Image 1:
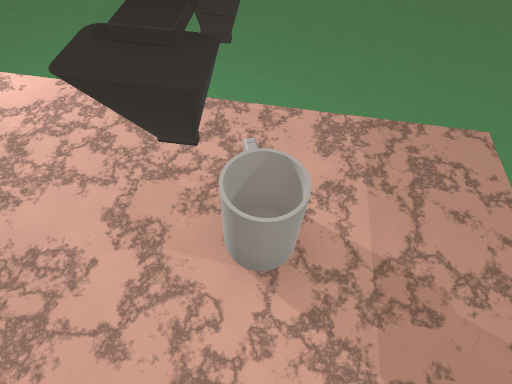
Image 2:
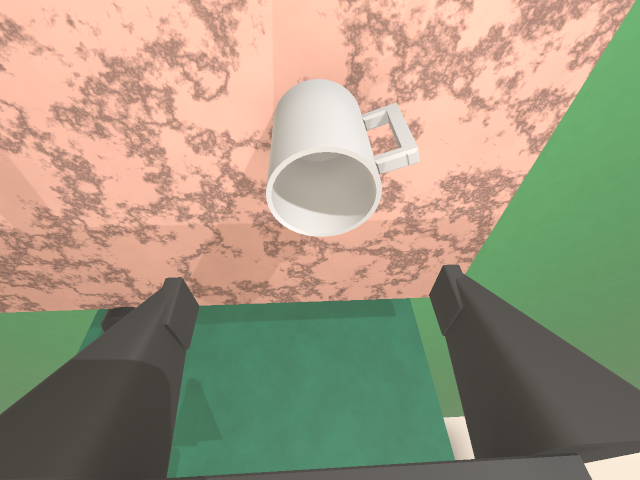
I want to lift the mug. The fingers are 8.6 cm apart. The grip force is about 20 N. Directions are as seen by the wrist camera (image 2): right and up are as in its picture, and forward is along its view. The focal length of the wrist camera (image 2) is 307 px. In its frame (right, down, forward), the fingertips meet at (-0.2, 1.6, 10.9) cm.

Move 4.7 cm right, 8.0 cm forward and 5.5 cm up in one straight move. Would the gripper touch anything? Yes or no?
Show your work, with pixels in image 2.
Path of the gripper's tip: (314, 286) to (393, 177)
Height above the table: 19.3 cm to 10.1 cm
Nothing is in the way.
Answer: No

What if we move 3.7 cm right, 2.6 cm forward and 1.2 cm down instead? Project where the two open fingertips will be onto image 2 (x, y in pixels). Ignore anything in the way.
(301, 310) and (496, 301)

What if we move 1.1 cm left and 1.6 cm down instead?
(159, 337) and (403, 324)

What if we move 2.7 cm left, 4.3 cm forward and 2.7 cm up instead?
(173, 222) and (348, 214)

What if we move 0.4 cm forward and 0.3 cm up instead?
(196, 280) and (430, 269)

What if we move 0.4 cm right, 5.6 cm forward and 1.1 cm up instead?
(243, 253) and (403, 246)

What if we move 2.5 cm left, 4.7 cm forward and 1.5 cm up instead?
(180, 247) and (350, 239)

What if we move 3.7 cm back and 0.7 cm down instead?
(126, 348) and (492, 329)

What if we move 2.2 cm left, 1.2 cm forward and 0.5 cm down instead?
(147, 300) and (366, 289)
